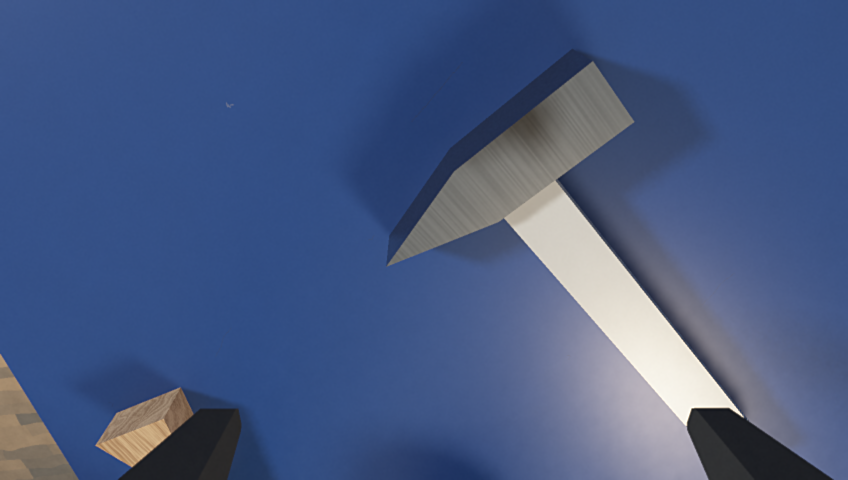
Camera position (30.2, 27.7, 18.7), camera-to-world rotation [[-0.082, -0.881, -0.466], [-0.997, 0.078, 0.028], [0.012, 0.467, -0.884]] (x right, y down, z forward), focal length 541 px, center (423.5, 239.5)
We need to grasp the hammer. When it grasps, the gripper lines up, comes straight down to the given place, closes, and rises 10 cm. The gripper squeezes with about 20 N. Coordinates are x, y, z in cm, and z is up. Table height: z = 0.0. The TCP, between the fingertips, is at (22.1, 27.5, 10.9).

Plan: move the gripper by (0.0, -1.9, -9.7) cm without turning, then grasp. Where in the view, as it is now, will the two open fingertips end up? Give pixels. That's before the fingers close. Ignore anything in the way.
(371, 206) and (621, 207)

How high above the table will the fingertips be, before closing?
1.2 cm

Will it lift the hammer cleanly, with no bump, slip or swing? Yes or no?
No

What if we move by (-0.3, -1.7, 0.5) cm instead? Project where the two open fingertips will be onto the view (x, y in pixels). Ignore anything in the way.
(322, 442) and (786, 441)

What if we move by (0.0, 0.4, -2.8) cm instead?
(257, 330) and (622, 331)

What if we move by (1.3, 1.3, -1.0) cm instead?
(175, 337) and (612, 338)

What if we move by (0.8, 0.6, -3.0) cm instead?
(243, 299) and (613, 300)

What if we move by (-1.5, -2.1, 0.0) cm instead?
(355, 463) and (776, 462)

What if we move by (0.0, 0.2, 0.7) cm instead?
(216, 446) and (693, 445)

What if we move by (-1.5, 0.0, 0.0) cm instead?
(256, 466) and (678, 465)
